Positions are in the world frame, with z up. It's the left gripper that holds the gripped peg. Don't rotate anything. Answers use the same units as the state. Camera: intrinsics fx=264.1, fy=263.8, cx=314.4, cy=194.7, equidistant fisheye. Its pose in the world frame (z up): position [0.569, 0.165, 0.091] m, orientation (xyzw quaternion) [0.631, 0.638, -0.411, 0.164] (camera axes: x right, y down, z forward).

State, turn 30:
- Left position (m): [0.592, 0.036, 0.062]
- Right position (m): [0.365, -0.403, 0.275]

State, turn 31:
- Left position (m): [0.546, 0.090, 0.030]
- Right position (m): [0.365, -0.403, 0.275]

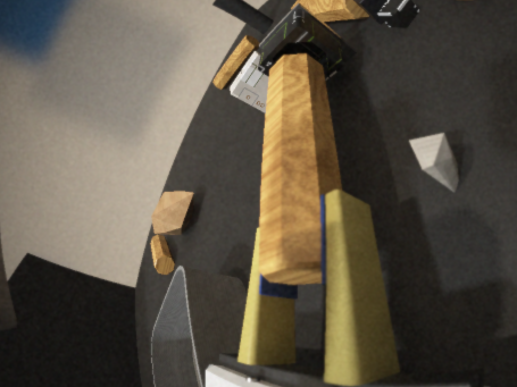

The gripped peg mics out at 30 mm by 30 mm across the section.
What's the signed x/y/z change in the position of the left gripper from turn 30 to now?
[-0.046, 0.054, -0.032]
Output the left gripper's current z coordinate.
0.030
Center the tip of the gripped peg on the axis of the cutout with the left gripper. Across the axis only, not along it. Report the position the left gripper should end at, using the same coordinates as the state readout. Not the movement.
[0.545, 0.093, 0.030]
